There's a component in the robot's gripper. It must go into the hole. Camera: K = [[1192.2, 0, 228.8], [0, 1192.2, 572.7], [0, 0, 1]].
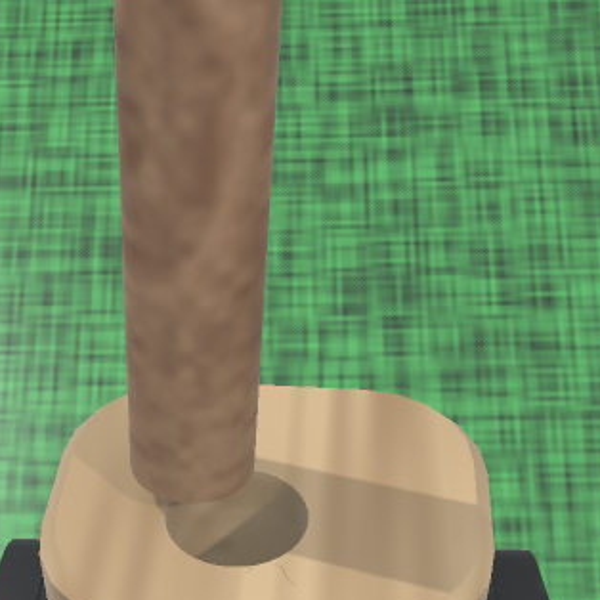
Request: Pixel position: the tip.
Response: (192, 461)
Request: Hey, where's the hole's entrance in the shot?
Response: (236, 516)
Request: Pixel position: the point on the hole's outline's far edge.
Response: (234, 469)
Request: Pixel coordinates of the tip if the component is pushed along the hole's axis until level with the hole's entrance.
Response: (193, 484)
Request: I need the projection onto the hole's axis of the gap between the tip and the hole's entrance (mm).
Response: 2
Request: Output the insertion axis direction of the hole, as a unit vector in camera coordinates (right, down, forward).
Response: [0.01, 0.70, 0.71]
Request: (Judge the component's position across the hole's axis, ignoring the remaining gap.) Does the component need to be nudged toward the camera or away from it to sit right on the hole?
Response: Toward it
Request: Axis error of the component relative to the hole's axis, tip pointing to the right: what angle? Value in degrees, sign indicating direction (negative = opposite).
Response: -3
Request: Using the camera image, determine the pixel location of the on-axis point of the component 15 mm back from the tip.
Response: (195, 225)
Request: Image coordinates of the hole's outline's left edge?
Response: (165, 518)
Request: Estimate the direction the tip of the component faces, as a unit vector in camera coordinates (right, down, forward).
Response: [-0.03, 0.70, 0.71]
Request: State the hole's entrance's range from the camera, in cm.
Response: 6.8 cm
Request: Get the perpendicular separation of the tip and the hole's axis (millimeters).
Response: 4
